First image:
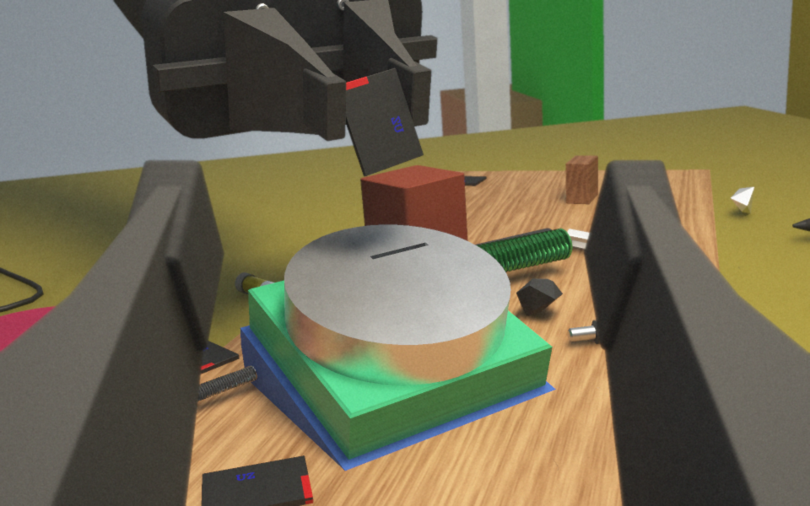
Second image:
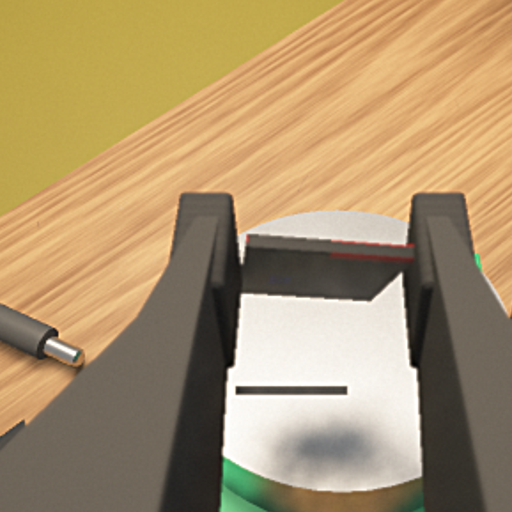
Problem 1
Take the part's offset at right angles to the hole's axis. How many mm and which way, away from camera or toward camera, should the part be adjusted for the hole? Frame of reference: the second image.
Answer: 1.8 mm away from the camera.
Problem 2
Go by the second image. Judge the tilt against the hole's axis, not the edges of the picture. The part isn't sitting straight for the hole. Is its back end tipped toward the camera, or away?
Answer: Toward
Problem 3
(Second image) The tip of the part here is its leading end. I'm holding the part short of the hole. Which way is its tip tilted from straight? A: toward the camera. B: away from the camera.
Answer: B
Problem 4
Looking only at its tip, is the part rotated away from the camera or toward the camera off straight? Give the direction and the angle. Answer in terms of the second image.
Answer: Away from the camera, 29°
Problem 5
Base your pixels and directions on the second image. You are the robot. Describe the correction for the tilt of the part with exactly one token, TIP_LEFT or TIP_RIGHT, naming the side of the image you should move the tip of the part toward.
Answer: TIP_RIGHT
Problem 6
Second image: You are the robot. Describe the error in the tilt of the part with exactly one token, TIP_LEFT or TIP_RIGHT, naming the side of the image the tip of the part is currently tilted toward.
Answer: TIP_LEFT
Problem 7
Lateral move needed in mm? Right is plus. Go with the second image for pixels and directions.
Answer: -3.5 mm
